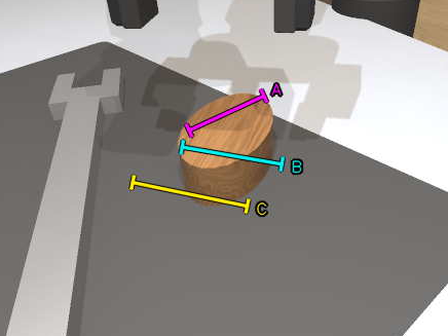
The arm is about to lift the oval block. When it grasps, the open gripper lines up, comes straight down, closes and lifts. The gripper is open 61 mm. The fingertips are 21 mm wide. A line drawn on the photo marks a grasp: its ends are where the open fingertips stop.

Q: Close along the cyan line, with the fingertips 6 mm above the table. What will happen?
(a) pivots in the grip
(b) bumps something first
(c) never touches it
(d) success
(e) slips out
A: d
